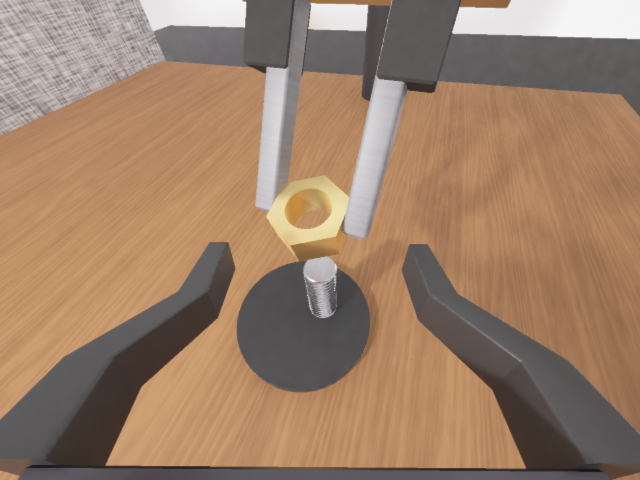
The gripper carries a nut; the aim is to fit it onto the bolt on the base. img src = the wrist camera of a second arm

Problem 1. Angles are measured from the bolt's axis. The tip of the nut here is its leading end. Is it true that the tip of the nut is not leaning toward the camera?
Yes
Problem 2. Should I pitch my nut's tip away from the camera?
No.
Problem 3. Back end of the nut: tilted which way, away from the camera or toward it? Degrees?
Toward the camera, 12°
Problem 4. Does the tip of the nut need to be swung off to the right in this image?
No.
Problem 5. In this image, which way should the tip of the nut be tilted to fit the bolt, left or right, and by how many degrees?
Left, 7 degrees
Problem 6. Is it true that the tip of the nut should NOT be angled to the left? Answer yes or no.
no
